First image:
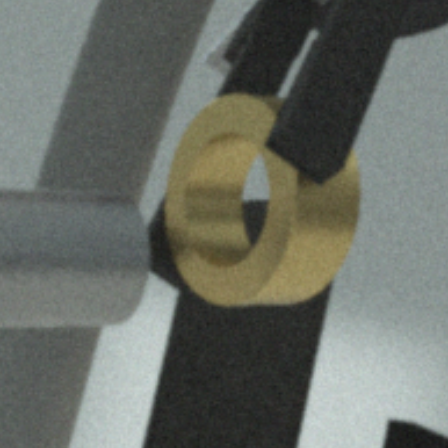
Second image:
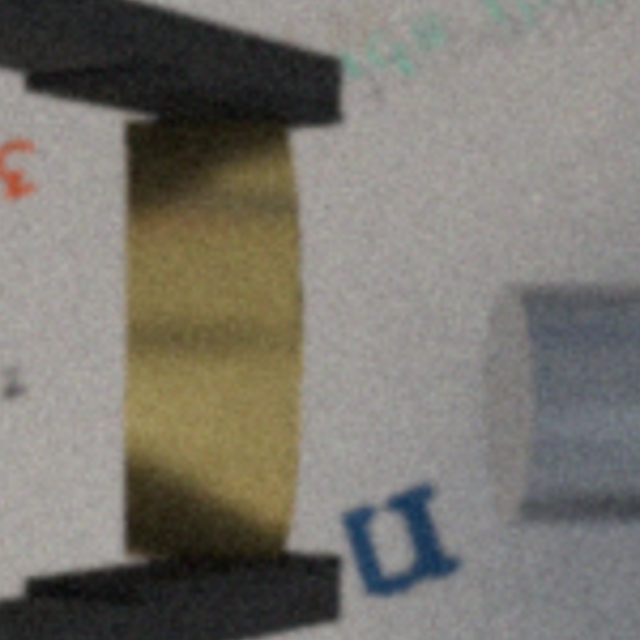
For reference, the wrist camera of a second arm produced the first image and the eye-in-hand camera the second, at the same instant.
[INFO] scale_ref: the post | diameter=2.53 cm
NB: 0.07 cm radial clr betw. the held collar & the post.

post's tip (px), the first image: (113, 259)
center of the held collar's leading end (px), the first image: (223, 200)
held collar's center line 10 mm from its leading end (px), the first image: (264, 201)
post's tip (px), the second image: (505, 404)
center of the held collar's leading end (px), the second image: (280, 339)
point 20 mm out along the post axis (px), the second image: (312, 404)
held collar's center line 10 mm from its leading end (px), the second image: (175, 339)
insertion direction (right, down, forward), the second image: [0.99, 0.00, 0.12]
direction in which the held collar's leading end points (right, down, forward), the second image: [0.99, 0.00, 0.12]
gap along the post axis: 24.0 mm
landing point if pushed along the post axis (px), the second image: (527, 340)
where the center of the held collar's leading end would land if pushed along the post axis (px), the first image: (118, 196)

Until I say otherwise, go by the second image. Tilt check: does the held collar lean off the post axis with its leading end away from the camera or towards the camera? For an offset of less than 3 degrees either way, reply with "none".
none

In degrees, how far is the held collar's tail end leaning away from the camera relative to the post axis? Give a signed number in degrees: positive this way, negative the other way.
0

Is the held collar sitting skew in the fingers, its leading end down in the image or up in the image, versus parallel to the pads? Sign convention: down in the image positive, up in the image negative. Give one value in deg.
0

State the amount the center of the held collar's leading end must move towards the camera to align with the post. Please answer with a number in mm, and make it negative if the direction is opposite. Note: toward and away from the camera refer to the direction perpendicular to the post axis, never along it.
-10.1

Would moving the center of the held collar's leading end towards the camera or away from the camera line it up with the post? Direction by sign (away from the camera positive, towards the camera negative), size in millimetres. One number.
10.1

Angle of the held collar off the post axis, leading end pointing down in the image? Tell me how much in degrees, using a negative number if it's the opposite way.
0

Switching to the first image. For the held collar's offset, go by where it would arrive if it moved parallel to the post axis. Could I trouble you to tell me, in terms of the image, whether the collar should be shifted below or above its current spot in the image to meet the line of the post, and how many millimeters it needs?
Below, 11.9 mm

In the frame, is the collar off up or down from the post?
up
